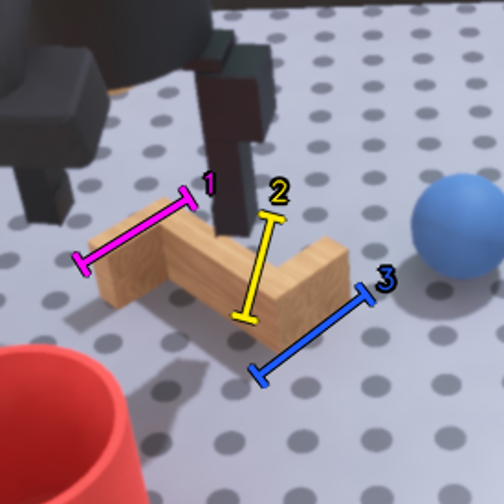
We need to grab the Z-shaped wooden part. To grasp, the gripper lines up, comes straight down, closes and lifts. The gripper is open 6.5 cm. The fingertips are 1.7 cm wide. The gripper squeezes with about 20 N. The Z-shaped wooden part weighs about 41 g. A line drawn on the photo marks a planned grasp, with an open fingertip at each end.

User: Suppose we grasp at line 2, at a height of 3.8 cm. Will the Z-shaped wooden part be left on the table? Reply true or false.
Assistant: true
